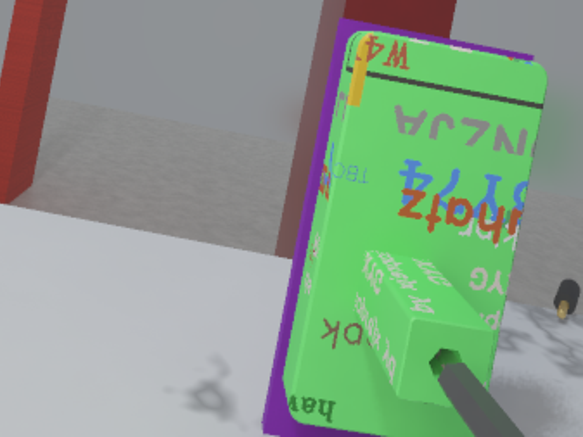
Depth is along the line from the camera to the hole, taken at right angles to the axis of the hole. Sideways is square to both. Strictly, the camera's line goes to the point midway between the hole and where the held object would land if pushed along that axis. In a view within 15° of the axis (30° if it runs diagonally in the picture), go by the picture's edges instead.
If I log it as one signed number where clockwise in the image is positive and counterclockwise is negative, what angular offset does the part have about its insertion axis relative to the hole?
-10°
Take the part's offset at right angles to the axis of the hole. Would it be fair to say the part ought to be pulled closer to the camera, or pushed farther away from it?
pushed
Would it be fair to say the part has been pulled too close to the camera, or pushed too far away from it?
pulled
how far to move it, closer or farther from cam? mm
farther, 0.6 mm
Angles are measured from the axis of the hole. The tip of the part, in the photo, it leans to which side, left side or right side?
left
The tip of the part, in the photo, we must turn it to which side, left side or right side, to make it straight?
right
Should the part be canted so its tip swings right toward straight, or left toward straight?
Right
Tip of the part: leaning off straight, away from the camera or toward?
Toward
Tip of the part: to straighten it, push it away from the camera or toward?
Away
